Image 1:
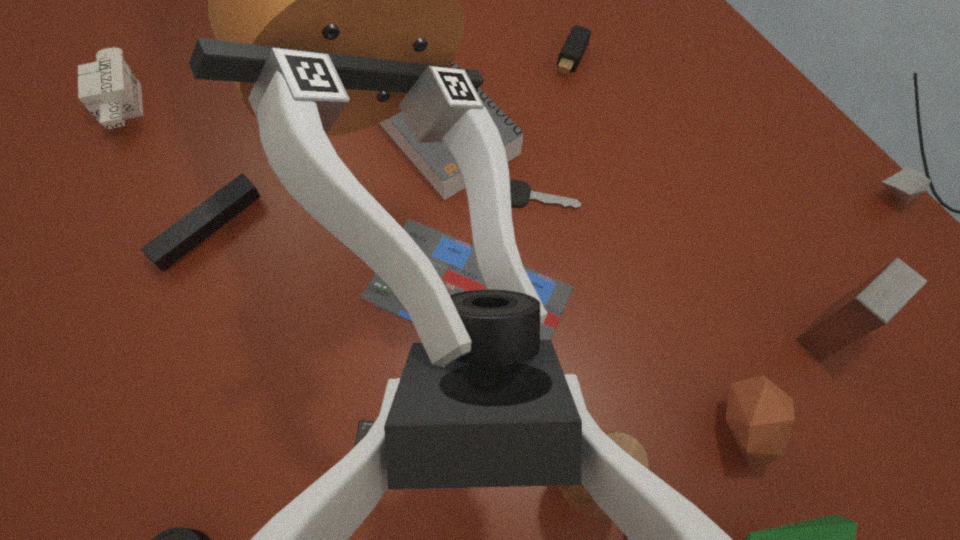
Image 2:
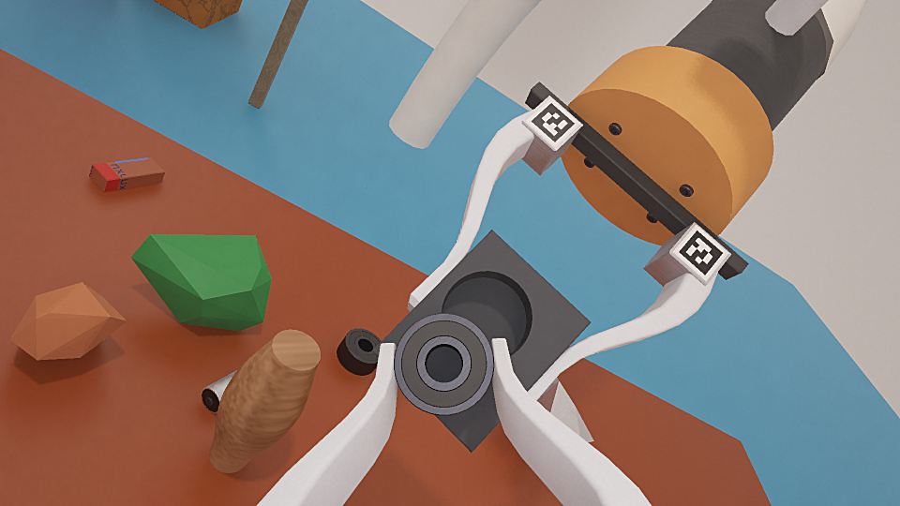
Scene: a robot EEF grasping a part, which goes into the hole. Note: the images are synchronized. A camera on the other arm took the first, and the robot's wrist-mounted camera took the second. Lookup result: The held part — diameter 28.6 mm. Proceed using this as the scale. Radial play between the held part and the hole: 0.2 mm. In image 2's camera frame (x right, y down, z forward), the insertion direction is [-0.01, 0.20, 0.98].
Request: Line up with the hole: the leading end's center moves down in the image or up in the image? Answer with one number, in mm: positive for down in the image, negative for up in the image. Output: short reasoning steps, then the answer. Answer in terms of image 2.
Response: Leading end at x=444, y=364, hole at x=486, y=315
Gap along the axis ≈ 2.4 mm
Pushed straight in, it lands at x=444, y=364
Its miss has a component of 48.8 px down in the image
Scale that way ≈ 3.22 px/mm
Offset = 48.8 / 3.22 = 15.2 mm
Final answer: -15.2

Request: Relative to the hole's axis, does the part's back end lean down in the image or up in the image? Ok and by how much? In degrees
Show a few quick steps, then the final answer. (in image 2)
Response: Leading end at x=444, y=364
10 mm back along its center line: x=444, y=363
If it were straight, that would be at x=444, y=364
The difference has a component of 1.2 px up in the image
At about 3.53 px/mm, that's 1.2 / 3.53 = 0.3 mm
Its back end leans asin(0.3 / 10) = 2° that way, so its leading end points down in the image
Final answer: Up, 2°
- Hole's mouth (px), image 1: x=495, y=381
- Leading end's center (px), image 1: x=490, y=346
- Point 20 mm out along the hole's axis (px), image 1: x=494, y=306
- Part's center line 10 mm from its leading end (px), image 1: x=490, y=313
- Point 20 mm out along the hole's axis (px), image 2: x=492, y=309
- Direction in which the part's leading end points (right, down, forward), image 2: [-0.01, 0.23, 0.97]
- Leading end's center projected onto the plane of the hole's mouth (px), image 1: x=490, y=354

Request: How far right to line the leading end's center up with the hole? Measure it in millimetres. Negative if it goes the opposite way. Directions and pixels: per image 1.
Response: 1.3
